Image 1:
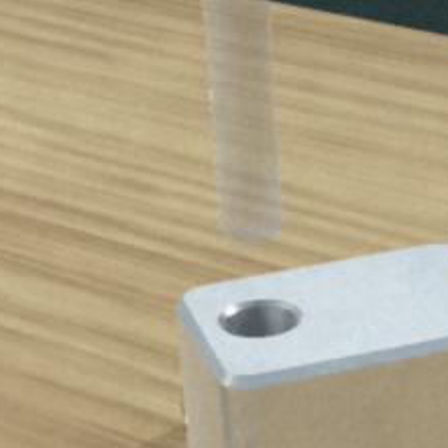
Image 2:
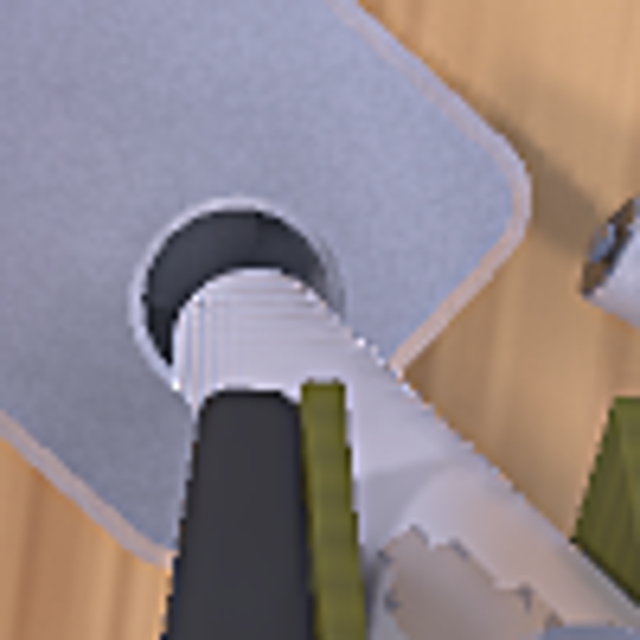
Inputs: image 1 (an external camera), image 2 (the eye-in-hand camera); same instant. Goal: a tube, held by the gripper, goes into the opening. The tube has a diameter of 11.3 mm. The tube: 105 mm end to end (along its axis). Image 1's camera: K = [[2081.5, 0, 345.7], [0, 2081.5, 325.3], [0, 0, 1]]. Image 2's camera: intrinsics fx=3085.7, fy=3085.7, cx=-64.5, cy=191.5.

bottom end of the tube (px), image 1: (251, 231)
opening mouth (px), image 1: (260, 318)
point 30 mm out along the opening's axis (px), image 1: (248, 167)
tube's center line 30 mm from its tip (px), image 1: (240, 74)
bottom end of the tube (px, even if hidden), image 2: (252, 349)
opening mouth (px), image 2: (237, 303)
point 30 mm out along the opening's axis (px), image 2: (287, 365)
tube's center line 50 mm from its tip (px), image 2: (356, 485)
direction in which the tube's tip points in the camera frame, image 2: [-0.01, -0.09, 1.00]
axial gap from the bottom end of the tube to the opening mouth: 17 mm
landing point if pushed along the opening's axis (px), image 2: (226, 315)
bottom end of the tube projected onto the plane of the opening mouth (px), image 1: (258, 315)
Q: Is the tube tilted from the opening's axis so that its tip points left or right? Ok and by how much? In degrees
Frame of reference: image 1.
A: 0°
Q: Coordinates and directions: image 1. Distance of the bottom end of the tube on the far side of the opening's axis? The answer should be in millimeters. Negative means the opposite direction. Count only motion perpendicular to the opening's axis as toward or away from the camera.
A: 1
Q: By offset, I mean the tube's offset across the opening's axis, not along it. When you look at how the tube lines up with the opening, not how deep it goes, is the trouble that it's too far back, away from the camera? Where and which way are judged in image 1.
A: Yes
